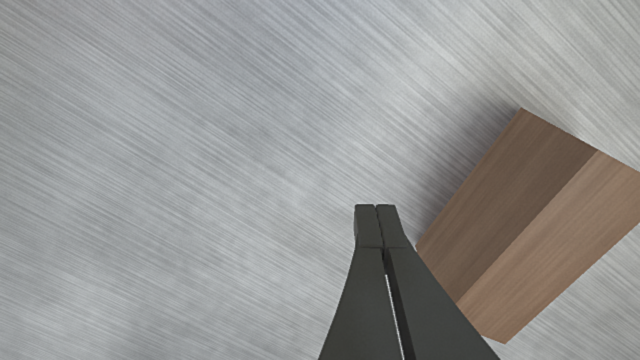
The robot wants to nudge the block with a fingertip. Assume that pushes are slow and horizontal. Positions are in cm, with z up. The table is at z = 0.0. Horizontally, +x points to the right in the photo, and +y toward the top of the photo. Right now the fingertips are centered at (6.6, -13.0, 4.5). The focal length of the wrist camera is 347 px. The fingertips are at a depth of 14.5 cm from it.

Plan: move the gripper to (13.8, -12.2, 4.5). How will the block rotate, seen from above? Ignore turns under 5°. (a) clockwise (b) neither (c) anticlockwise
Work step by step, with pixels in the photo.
The push goes from (374, 217) to (555, 201).
In the photo, it goes mostly right.
The center of mass is at (513, 225). Projected to the push's height, it's at (532, 248).
The push's line passes above the center of mass.
Pushing right, above the center of mass, turns it clockwise.
Answer: a
